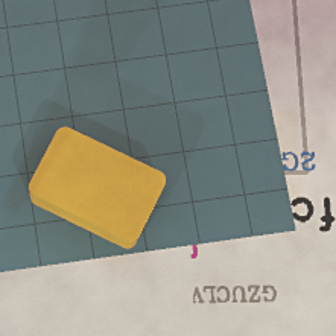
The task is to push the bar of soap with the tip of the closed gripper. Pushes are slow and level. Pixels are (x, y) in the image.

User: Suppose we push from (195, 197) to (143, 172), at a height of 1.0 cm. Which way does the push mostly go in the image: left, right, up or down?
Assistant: left

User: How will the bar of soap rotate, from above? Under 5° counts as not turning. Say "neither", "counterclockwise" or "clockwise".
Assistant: counterclockwise
